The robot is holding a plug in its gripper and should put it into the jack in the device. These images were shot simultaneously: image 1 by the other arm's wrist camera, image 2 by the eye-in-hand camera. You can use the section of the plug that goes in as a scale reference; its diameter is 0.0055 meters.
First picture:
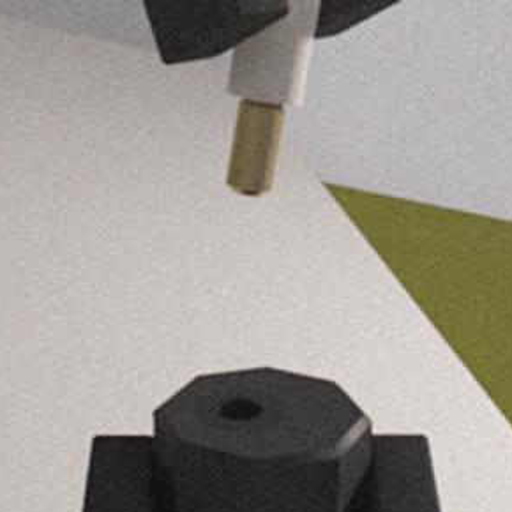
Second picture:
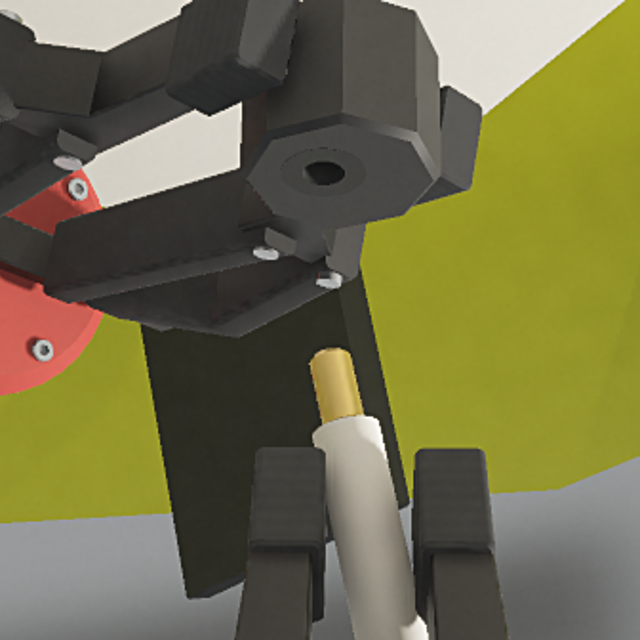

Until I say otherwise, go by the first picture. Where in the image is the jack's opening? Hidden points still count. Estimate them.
(239, 409)
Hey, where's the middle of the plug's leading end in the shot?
(246, 193)
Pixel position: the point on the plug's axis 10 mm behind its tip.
(261, 107)
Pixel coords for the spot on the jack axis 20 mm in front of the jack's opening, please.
(242, 262)
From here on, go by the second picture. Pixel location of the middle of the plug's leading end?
(328, 354)
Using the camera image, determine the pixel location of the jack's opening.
(323, 173)
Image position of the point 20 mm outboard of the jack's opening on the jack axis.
(321, 300)
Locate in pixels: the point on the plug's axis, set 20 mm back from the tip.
(359, 494)
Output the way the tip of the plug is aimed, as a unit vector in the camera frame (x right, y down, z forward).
[-0.19, -0.92, 0.34]
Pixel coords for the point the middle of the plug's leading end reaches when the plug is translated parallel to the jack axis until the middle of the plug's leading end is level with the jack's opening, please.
(331, 171)
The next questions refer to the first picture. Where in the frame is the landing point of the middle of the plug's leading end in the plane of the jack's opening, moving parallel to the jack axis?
(243, 405)
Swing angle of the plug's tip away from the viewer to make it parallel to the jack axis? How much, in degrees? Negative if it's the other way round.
8.1
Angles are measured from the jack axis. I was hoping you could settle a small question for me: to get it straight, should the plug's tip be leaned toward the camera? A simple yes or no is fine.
No
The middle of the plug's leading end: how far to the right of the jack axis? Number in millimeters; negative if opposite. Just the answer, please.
0
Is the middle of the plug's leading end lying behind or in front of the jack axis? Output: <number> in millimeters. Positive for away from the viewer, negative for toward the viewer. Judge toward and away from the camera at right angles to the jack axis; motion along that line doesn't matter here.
1
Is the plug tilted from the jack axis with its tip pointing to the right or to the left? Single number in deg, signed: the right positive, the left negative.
-9.1
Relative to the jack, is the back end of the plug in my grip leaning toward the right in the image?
Yes
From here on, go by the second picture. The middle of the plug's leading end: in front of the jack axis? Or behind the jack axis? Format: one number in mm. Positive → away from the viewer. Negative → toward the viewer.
-1
